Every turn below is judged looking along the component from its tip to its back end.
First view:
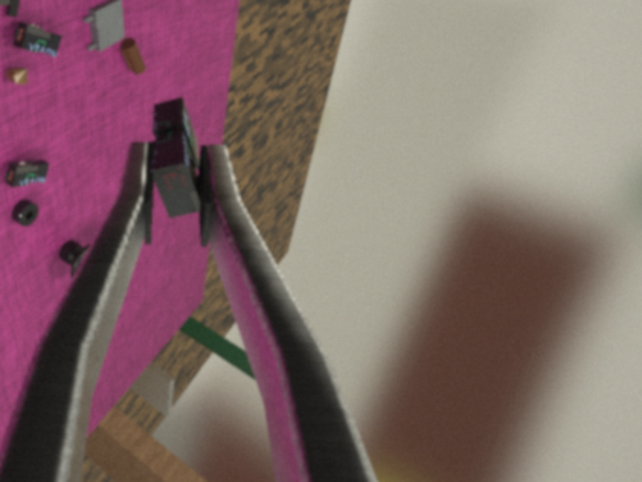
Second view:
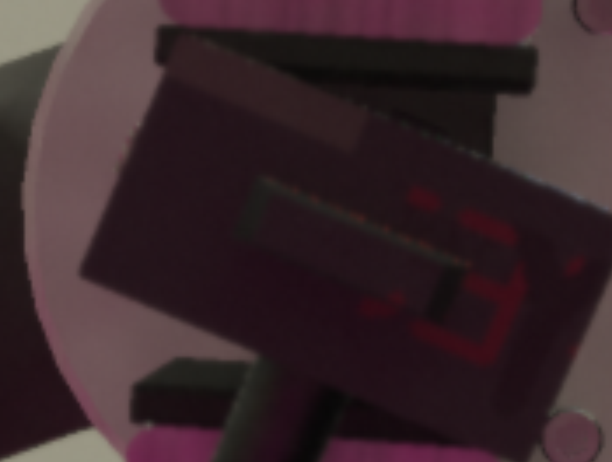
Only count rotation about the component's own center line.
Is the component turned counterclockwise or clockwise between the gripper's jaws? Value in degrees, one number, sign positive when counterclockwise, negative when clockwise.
-19
